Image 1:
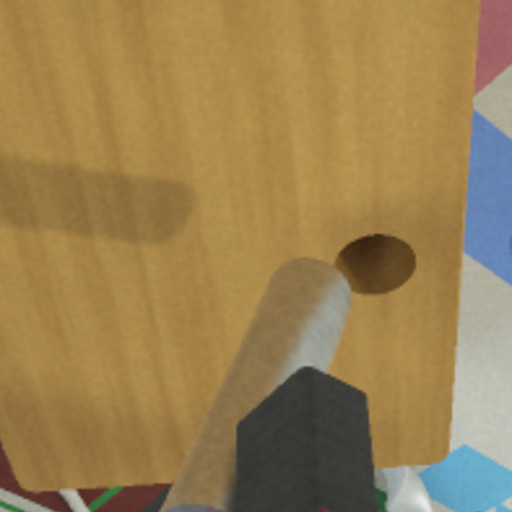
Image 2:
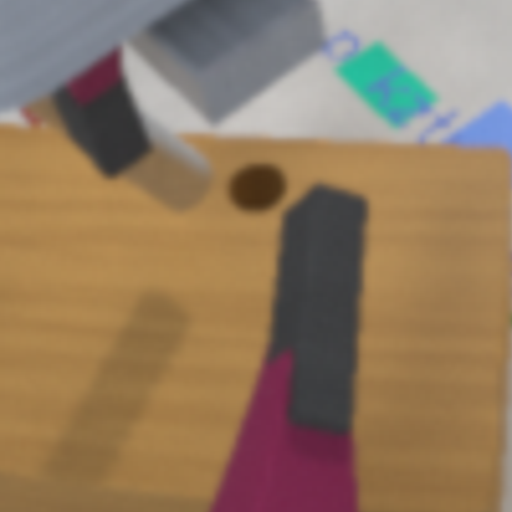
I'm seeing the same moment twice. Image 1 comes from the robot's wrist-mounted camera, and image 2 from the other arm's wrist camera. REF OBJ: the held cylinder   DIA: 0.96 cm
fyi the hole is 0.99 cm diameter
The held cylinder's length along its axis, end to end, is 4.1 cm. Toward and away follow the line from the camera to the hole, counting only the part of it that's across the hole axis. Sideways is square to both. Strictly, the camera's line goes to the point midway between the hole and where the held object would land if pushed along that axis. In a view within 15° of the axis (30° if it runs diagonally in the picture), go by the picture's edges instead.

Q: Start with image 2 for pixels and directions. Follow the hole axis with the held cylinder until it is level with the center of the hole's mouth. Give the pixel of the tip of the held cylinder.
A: (201,226)
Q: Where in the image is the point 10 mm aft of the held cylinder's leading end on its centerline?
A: (151,157)
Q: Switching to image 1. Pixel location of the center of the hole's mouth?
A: (375,265)
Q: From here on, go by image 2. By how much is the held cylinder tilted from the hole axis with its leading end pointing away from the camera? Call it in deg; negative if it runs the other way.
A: 7
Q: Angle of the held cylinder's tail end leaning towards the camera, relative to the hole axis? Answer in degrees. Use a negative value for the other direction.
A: 7
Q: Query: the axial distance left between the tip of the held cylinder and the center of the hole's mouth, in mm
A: 12.2 mm
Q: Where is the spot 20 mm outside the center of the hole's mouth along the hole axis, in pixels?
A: (234,109)
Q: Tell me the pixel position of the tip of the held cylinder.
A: (184,181)
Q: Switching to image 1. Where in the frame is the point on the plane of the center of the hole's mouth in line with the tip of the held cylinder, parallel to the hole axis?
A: (305,221)
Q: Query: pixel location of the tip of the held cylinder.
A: (310,296)
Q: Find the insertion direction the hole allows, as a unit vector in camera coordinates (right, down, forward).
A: [-0.01, -0.82, 0.58]
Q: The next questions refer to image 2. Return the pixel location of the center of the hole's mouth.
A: (257,187)
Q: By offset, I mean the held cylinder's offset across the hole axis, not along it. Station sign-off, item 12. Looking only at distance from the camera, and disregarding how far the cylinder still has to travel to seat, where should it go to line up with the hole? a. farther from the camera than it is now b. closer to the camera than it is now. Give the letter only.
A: a
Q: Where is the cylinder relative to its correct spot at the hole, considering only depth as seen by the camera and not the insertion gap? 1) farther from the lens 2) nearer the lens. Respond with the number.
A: 2
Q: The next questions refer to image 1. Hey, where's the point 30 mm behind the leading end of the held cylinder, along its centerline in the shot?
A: (239,464)
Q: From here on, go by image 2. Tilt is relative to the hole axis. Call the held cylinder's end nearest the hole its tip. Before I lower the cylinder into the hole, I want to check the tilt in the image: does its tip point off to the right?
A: Yes
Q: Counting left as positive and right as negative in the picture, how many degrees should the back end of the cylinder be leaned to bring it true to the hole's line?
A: -19°
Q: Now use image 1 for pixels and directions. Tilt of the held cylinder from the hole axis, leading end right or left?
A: Right
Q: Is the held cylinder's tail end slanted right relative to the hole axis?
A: No
